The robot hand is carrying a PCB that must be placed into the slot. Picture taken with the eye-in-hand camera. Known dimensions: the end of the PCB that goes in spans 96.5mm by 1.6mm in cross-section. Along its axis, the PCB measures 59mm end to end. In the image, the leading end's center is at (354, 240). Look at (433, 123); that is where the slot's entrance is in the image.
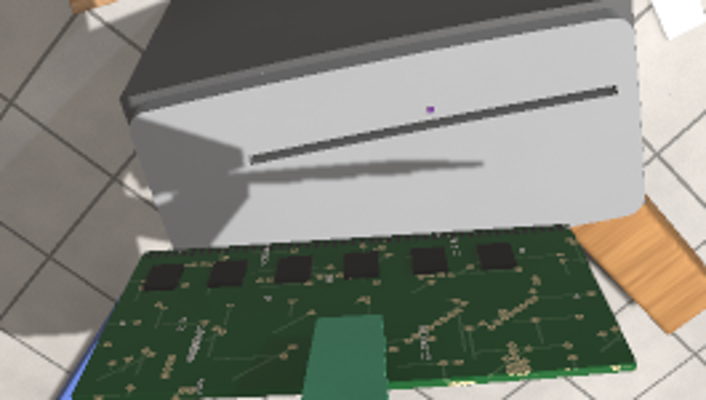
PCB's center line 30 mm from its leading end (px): (352, 305)
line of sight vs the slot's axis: 27°
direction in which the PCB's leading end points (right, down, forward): [0.01, -0.41, 0.91]
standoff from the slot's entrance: 39.6 mm
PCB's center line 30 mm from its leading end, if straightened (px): (356, 325)
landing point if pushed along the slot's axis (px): (352, 156)
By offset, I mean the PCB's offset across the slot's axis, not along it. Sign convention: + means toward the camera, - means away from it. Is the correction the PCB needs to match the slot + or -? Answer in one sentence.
The correction is +.
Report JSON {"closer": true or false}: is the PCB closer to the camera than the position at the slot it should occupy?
{"closer": false}
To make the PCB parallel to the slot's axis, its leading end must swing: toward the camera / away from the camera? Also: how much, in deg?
toward, 9°
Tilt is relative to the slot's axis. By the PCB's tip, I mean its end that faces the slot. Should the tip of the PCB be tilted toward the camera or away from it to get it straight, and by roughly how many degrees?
Toward the camera, 9°
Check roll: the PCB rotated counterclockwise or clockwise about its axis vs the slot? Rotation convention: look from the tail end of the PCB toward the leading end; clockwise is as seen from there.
clockwise
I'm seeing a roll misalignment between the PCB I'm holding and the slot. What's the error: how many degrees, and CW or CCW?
8° CW
